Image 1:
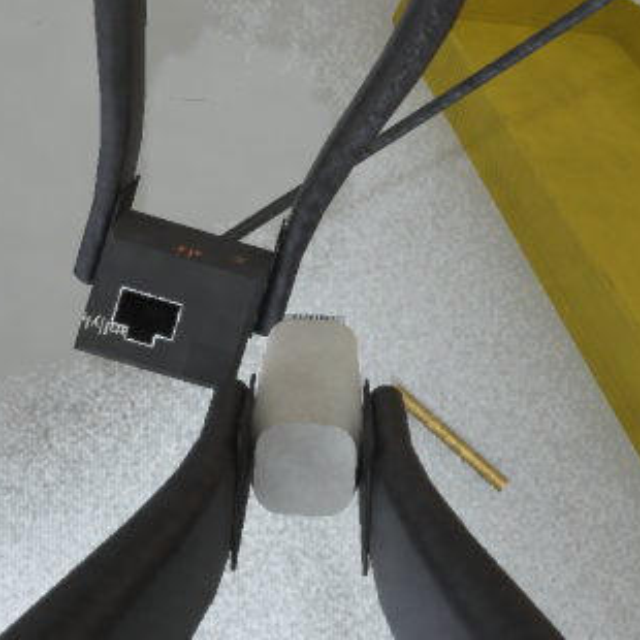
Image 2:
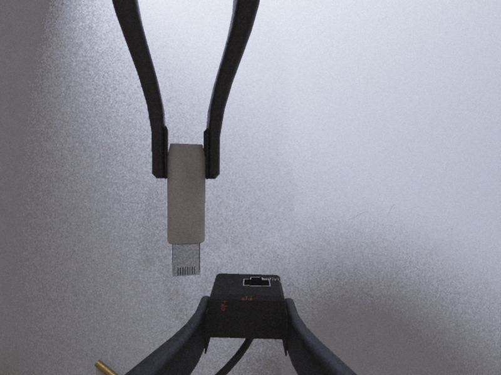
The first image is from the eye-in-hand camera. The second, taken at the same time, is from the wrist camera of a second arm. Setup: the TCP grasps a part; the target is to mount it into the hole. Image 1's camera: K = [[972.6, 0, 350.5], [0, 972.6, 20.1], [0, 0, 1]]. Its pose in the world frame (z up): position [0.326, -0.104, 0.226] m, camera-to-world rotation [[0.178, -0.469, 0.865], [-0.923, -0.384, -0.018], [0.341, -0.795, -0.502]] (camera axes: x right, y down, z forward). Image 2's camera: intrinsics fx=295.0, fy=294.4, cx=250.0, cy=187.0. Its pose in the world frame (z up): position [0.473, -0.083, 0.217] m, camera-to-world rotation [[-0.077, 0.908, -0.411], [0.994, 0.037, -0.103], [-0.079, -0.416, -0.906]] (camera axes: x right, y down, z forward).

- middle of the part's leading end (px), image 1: (312, 331)
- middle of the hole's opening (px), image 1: (147, 313)
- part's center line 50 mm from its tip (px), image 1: (306, 448)
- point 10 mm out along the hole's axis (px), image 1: (136, 330)
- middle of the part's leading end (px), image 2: (186, 273)
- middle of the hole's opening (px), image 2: (256, 282)
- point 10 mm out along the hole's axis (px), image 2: (257, 262)
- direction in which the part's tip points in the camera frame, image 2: [-0.03, 0.99, 0.11]
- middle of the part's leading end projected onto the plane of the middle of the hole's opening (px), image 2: (186, 288)
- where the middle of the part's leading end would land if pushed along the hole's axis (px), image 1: (313, 320)

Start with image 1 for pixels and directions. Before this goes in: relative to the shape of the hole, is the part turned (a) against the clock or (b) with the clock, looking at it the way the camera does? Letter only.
a

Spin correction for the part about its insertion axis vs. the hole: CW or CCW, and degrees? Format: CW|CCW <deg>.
CW 14

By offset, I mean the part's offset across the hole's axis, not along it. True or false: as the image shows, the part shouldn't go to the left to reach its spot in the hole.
False

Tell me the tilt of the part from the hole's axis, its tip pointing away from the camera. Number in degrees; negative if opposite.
0

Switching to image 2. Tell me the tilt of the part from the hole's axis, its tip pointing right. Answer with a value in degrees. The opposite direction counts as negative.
0
